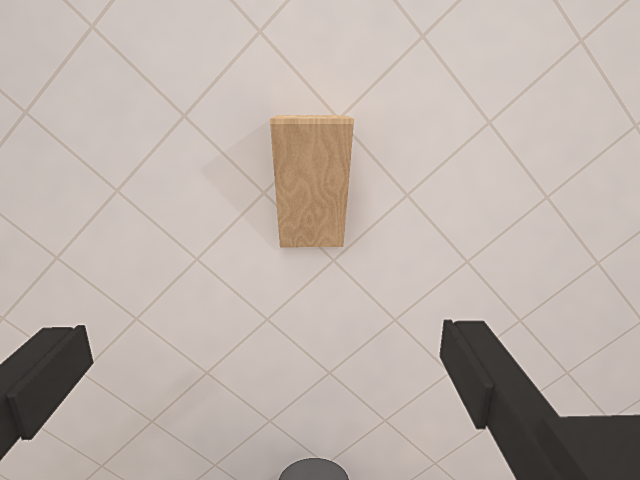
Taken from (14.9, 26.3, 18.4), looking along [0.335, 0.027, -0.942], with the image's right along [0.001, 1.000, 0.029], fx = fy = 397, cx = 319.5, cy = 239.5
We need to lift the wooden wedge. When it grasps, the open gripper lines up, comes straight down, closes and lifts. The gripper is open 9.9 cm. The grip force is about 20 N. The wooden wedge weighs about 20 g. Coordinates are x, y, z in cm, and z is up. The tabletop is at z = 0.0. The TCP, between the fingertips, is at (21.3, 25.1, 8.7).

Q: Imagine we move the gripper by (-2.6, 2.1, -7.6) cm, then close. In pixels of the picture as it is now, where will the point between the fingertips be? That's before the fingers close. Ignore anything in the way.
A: (329, 190)

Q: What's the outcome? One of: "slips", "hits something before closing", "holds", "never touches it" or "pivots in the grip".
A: holds

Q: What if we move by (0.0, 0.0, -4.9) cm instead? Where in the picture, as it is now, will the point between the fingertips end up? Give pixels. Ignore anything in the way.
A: (279, 270)

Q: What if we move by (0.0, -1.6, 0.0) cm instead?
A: (210, 341)
